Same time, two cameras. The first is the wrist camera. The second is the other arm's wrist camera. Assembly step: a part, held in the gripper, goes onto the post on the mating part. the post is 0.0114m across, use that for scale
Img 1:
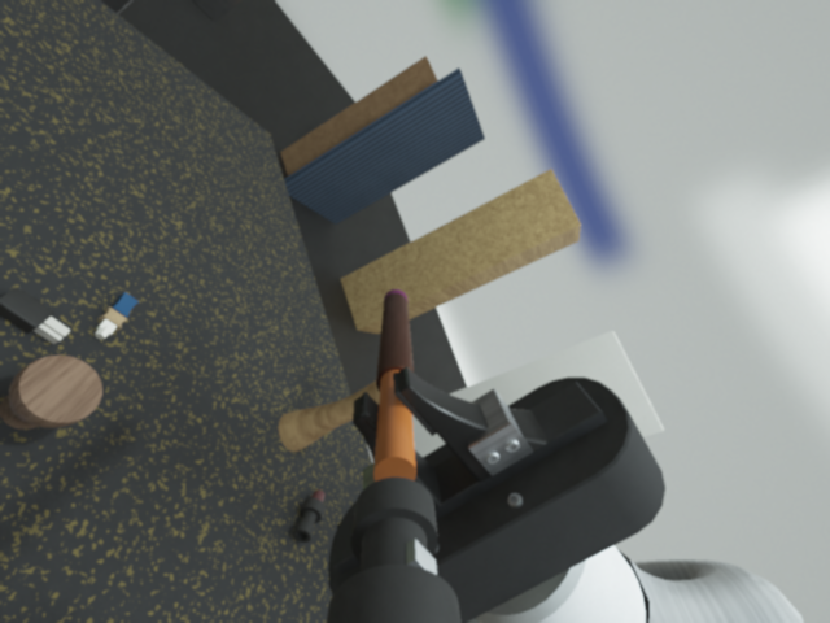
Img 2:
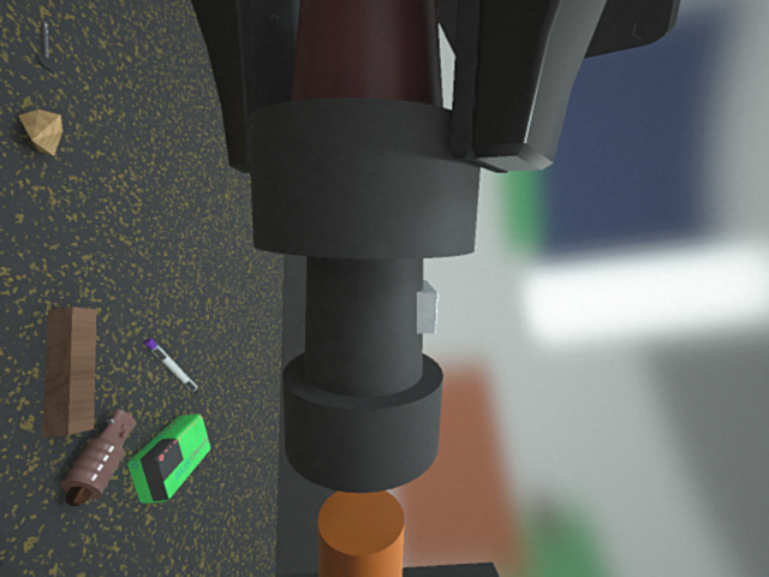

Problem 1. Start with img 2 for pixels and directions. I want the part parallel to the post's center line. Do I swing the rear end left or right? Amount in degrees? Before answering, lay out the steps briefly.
Leading end at (362, 438)
30 mm back along its center line: (366, 195)
If it were straight, that would be at (367, 195)
The difference has a component of 0.7 px left
At about 9.07 px/mm, that's 0.7 / 9.07 = 0.1 mm
Its rear end leans asin(0.1 / 30) = 0° that way
Final answer: 0 deg
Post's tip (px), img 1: (395, 474)
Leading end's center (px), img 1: (394, 508)
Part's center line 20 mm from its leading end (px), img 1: (394, 589)
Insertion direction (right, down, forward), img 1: [-0.05, -0.32, 0.95]
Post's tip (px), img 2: (361, 516)
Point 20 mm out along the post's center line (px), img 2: (364, 376)
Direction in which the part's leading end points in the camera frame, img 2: [-0.03, 0.98, 0.20]
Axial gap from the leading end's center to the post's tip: 11.5 mm
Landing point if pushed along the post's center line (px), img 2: (361, 516)
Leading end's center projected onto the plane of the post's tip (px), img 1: (394, 474)
